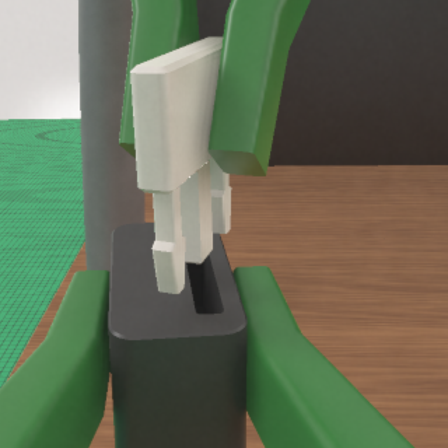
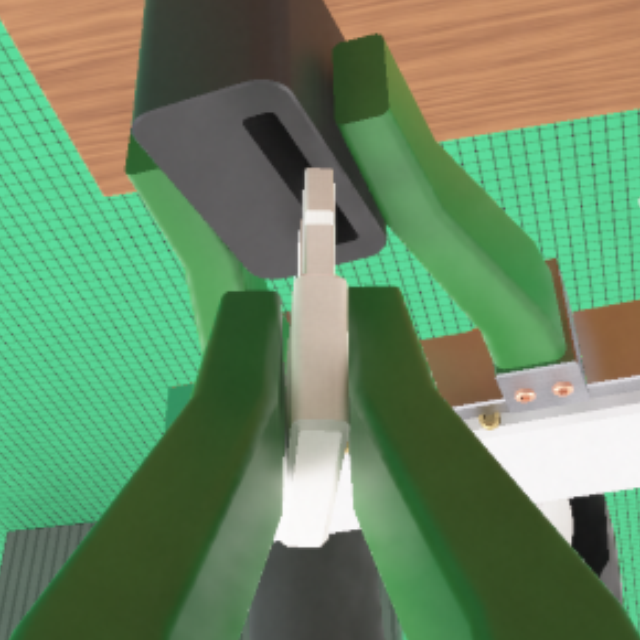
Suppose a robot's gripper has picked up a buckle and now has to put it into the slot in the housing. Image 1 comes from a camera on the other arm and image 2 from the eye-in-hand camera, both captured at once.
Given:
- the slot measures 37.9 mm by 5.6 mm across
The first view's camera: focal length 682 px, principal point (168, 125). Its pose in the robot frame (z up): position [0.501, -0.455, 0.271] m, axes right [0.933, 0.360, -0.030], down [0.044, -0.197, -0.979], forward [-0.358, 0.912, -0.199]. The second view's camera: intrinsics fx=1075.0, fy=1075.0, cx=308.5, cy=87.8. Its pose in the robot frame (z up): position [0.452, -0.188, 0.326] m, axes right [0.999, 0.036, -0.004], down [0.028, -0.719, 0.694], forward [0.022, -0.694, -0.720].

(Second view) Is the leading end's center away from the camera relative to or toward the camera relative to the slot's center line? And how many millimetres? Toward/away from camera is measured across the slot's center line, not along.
Away, 5.5 mm
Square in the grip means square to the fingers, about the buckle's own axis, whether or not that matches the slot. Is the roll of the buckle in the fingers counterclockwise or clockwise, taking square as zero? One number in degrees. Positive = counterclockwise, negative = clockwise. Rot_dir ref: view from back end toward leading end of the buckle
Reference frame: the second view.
-5.0
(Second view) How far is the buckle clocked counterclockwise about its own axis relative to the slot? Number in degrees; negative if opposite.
-26.1
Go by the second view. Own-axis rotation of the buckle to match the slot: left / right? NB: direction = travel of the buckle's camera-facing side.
Left
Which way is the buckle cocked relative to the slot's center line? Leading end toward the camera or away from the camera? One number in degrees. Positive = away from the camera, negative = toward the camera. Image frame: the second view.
1.2
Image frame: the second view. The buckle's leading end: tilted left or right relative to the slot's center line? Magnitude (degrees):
Right, 2.0 degrees
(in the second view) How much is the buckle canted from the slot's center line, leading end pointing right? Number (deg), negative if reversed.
2.0
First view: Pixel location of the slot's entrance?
(199, 267)
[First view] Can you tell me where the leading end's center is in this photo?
(197, 256)
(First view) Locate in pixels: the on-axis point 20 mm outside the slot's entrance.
(198, 182)
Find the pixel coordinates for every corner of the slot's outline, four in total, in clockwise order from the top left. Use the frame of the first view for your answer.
(180, 232), (202, 231), (225, 313), (196, 314)
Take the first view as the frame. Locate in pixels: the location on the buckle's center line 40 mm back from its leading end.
(189, 68)
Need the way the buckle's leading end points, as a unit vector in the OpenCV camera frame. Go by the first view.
[0.05, 0.97, 0.25]
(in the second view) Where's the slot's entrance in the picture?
(304, 183)
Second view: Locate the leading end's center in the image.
(312, 231)
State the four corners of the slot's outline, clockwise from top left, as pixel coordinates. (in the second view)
(239, 120), (273, 110), (361, 238), (331, 246)
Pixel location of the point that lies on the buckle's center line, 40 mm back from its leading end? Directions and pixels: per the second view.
(311, 468)
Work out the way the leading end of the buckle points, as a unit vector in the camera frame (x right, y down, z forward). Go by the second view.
[0.01, -0.73, 0.68]
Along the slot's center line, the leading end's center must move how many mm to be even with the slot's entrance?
5.6 mm
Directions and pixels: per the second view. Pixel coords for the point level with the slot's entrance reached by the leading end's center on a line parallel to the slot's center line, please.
(311, 203)
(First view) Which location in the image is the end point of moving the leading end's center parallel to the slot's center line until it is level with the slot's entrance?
(198, 280)
